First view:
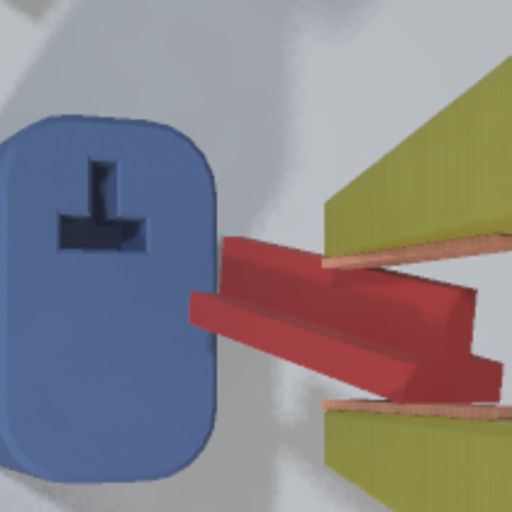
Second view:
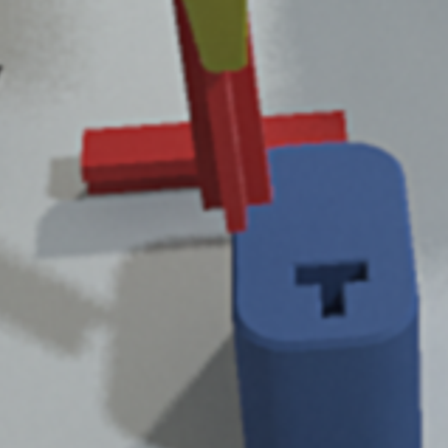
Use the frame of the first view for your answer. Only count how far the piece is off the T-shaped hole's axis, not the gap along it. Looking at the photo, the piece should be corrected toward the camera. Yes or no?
Yes
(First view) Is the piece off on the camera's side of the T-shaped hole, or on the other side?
the other side
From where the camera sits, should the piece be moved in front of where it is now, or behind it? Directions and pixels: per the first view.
in front
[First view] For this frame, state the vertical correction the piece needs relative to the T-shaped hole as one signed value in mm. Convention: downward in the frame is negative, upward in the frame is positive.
+13.0 mm
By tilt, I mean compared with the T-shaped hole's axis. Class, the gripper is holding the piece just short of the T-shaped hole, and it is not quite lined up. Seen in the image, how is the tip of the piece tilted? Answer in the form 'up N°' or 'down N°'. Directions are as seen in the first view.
up 10.5°
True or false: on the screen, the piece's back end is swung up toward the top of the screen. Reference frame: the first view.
False
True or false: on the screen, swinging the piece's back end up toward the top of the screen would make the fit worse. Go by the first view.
False
